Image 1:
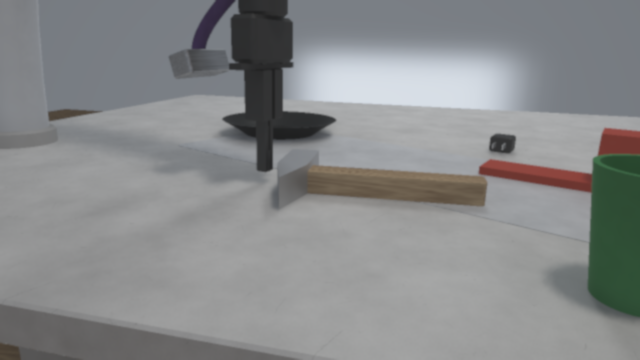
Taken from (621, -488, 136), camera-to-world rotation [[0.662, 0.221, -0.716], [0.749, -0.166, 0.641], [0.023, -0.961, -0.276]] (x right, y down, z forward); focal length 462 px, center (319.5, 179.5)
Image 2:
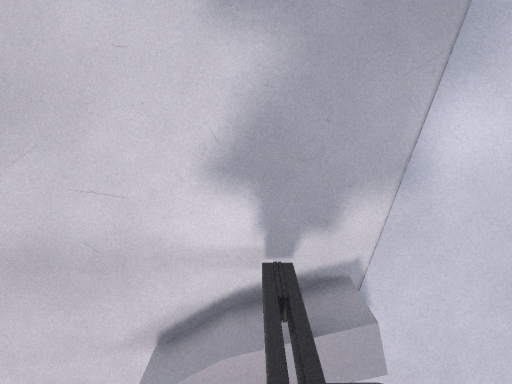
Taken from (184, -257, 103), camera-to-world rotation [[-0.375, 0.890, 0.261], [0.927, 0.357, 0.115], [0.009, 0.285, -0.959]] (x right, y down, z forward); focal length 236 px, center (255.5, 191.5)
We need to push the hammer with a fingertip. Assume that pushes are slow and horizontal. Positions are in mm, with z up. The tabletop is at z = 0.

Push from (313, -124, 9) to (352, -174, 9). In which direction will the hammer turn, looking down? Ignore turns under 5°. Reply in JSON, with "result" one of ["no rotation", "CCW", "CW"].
{"result": "CW"}
